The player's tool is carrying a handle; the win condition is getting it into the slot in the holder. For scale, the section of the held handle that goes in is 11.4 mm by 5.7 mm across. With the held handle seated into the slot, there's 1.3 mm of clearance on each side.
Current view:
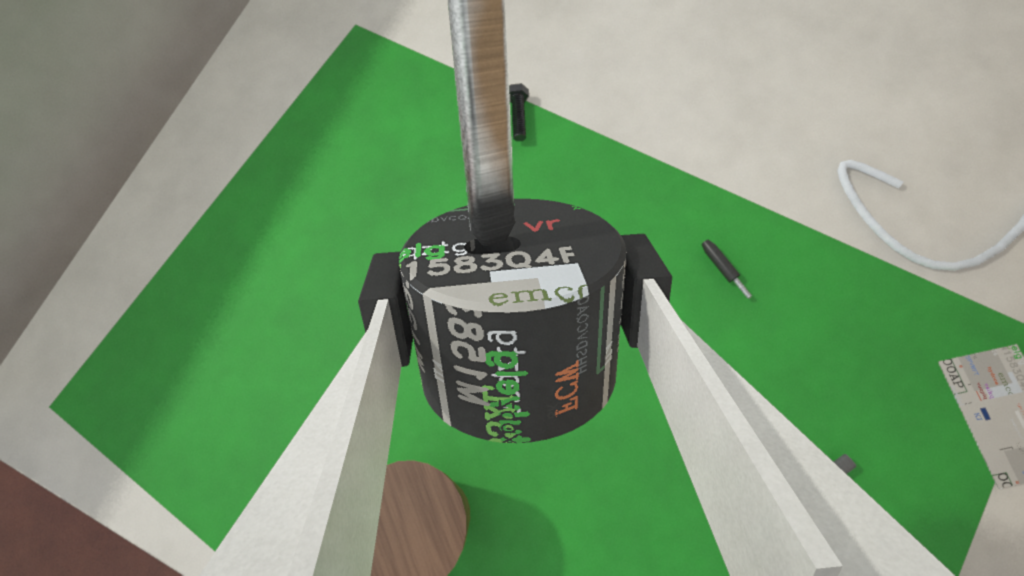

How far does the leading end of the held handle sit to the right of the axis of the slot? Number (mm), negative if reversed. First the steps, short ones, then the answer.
Leading end at (493, 240), slot at (492, 245)
Gap along the axis ≈ 1.1 mm
Pushed straight in, it lands at (494, 244)
Its miss has a component of 1.9 px to the right
Scale that way ≈ 4.13 px/mm
Offset = 1.9 / 4.13 = 0.5 mm
Answer: 0.5
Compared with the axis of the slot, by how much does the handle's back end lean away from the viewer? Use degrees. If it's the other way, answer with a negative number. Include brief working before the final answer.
If it were straight, the handle would be seen about 62° from end-on
It's seen about 62° from end-on
Its back end leans 62 - 62 = 0°
Answer: 0
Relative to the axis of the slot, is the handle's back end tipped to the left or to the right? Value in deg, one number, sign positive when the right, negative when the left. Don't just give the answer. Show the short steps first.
Leading end at (493, 240)
30 mm back along its center line: (484, 114)
If it were straight, that would be at (484, 114)
The difference has a component of 0.0 px to the left
At about 4.74 px/mm, that's 0.0 / 4.74 = 0.0 mm
Its back end leans asin(0.0 / 30) = 0° that way
Answer: 0
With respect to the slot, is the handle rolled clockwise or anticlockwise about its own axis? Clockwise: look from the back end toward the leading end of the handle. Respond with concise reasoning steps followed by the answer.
Across its leading end, its midline runs from (481, 244) to (506, 237)
Matched to the slot, that would run from (479, 241) to (507, 239)
So it's rolled about 22° anticlockwise
Answer: anticlockwise
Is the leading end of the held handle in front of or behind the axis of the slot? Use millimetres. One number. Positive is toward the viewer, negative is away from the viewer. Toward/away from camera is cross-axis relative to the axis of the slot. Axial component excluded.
-0.3
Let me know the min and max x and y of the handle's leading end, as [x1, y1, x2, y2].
[480, 235, 507, 245]
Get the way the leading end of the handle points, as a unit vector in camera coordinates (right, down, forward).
[0.05, 0.84, 0.55]
